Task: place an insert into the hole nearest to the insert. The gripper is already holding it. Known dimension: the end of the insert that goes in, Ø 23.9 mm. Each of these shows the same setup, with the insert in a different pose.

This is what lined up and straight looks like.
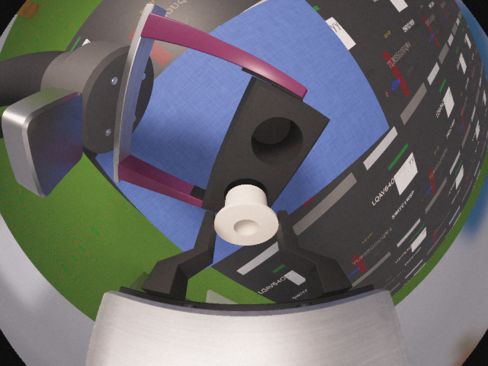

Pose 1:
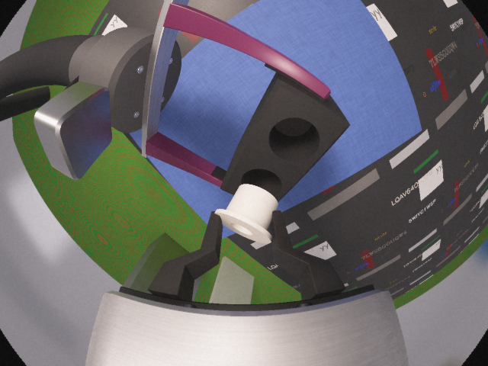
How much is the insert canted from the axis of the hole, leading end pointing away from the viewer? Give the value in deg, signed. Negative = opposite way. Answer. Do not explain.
-15
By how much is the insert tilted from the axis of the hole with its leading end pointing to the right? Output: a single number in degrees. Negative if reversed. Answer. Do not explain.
14
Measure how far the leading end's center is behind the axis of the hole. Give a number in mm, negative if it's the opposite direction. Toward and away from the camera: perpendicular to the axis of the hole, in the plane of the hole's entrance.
-6.7
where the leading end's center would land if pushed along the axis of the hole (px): (261, 177)
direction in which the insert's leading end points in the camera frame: [0.44, -0.78, 0.43]

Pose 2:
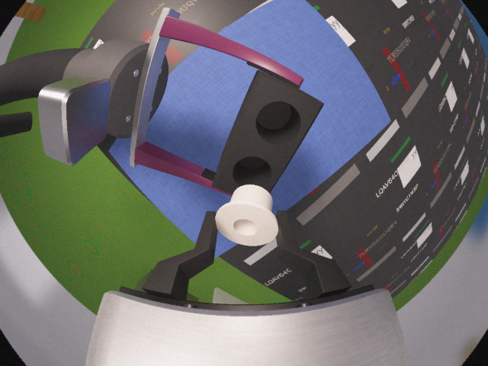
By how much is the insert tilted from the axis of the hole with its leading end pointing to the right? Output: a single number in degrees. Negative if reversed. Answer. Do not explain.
9
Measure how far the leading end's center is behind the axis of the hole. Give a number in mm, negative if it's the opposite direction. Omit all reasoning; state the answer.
4.1
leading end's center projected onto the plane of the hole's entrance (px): (252, 179)
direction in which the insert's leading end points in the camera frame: [0.19, -0.58, 0.79]

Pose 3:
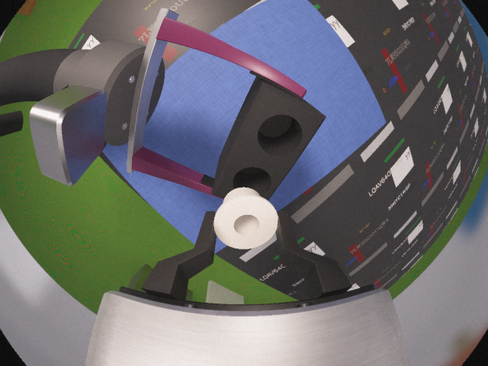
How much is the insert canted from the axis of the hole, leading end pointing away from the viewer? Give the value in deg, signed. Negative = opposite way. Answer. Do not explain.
17
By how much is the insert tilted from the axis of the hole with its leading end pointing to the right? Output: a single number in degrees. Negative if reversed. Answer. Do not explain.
-6
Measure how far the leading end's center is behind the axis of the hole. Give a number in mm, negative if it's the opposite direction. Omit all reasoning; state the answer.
0.3
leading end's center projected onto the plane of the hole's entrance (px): (243, 183)
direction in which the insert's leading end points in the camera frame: [-0.10, -0.37, 0.92]
